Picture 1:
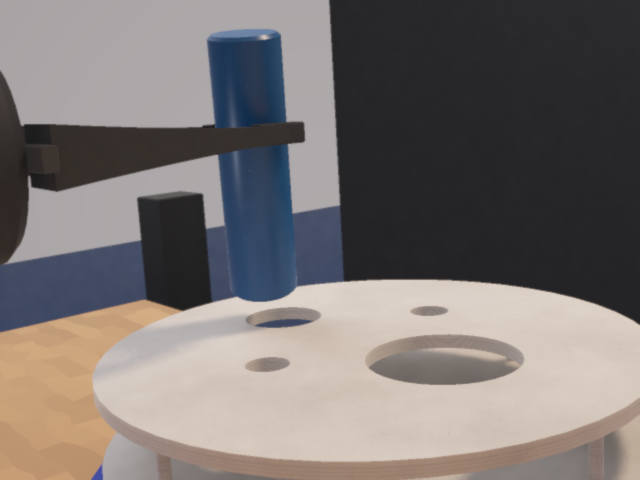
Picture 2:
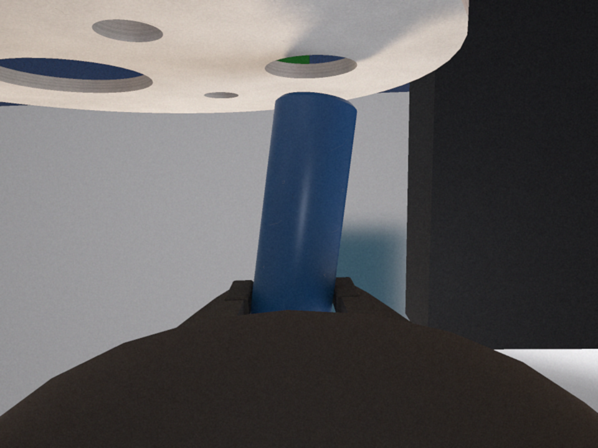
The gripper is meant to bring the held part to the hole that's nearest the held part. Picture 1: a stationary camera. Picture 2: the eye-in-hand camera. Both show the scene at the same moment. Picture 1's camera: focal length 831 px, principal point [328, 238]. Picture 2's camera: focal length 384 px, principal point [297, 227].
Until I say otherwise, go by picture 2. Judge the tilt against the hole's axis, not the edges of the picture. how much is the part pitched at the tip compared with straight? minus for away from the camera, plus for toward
-7°
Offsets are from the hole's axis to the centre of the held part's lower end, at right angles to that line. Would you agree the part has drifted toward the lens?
Yes
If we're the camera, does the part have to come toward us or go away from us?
away from us
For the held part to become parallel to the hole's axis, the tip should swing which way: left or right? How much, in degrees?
8 degrees left
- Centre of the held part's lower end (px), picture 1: [264, 289]
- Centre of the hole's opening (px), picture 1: [283, 317]
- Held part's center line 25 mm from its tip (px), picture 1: [260, 240]
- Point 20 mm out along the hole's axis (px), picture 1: [280, 277]
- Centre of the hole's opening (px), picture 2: [310, 68]
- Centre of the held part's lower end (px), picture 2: [316, 103]
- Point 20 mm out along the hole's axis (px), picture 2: [311, 119]
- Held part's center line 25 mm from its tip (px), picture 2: [308, 168]
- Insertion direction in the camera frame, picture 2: [-0.03, -0.99, -0.16]
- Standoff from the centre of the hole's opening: 15 mm
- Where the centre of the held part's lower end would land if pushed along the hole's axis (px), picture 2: [315, 61]
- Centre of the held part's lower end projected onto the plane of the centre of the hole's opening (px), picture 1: [266, 320]
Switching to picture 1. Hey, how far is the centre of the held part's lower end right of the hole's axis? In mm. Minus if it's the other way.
-8
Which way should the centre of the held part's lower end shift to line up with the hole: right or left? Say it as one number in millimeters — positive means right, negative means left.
8
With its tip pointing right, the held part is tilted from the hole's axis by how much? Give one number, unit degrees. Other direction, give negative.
0
